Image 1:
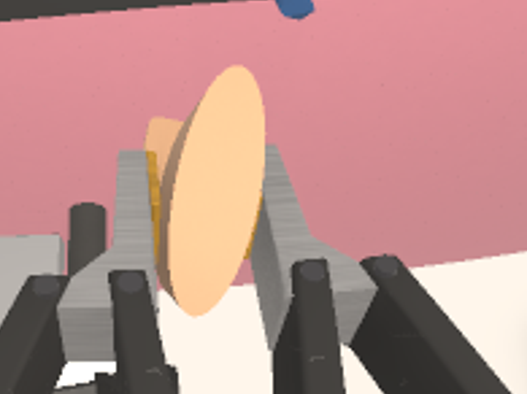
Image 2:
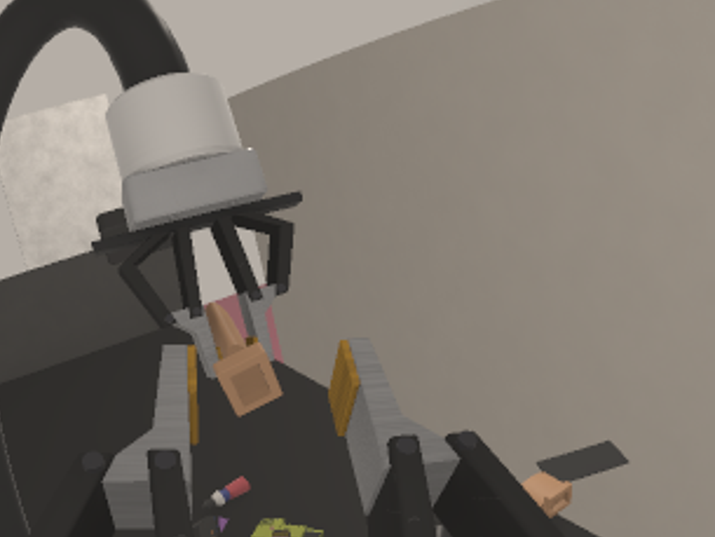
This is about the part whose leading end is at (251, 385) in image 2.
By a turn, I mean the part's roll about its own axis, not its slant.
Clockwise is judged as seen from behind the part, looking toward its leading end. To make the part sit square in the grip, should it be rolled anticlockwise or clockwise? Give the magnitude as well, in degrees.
Anticlockwise, 13°
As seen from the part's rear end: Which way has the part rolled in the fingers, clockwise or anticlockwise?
Clockwise
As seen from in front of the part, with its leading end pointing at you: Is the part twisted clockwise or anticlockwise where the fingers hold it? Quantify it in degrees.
Anticlockwise, 13°
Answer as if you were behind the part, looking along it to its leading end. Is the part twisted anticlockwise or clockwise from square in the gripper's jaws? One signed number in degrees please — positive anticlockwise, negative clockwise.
-13
